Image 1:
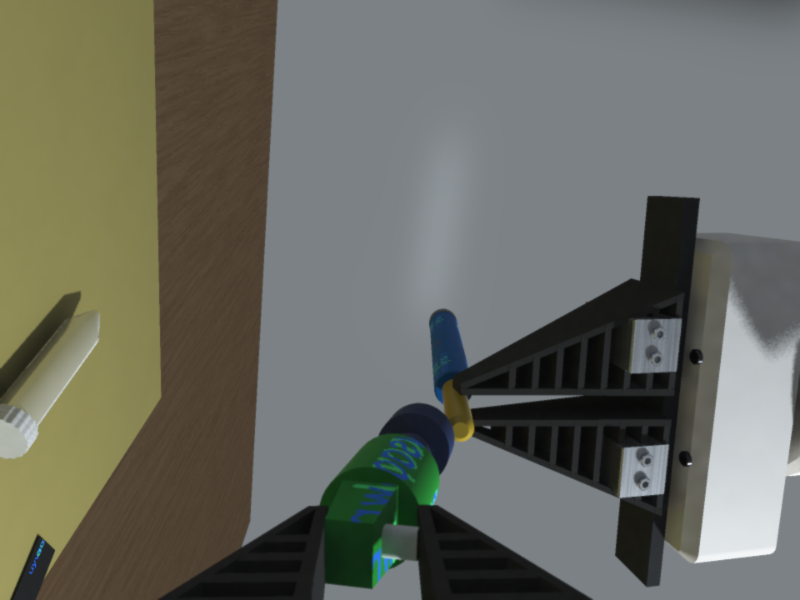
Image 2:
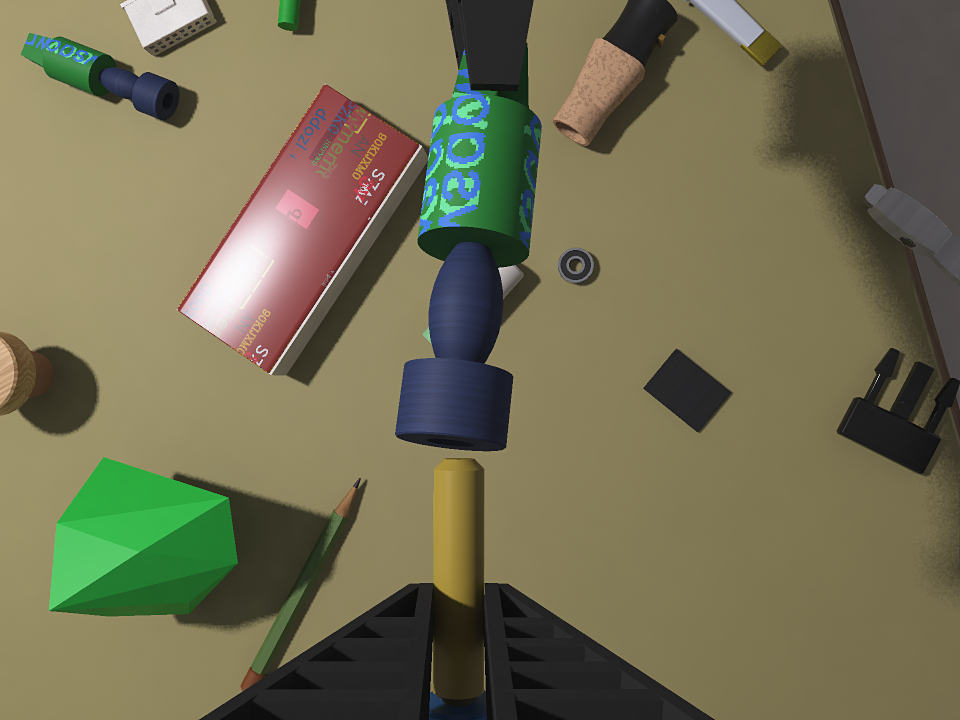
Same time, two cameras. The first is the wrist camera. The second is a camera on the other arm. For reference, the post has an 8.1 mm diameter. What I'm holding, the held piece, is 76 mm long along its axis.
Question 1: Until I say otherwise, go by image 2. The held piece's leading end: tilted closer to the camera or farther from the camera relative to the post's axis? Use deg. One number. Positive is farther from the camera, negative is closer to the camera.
-10

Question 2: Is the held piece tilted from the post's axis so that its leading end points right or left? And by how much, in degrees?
6° left

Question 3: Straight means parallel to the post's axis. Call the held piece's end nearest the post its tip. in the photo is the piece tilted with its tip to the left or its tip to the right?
left

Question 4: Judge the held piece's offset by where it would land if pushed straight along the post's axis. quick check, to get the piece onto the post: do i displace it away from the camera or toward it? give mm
toward the camera, 11.3 mm

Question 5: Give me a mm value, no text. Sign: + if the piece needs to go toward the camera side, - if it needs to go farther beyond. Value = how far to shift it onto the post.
11.3
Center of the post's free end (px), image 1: (460, 430)
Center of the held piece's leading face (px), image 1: (420, 436)
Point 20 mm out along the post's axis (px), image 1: (465, 459)
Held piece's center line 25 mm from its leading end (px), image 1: (403, 463)
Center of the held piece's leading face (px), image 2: (450, 442)
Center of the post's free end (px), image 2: (459, 458)
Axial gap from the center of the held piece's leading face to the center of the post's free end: 2.0 mm
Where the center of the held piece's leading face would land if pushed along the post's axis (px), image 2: (450, 454)
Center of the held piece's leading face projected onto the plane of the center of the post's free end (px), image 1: (420, 434)

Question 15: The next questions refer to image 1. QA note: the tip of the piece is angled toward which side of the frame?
Right

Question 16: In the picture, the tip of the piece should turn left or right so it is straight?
left
